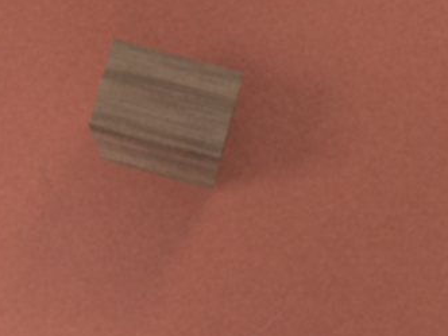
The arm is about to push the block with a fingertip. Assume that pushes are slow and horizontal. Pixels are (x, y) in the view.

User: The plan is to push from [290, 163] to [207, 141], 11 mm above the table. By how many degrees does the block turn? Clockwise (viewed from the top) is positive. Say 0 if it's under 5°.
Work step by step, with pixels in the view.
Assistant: In the view, it goes mostly left.
The center of mass is at [167, 120]. Projected to the push's height, it's at [167, 131].
The push's line passes through the center of mass.
Pushing left, through the center of mass, slides it with almost no turn.
Answer: 0
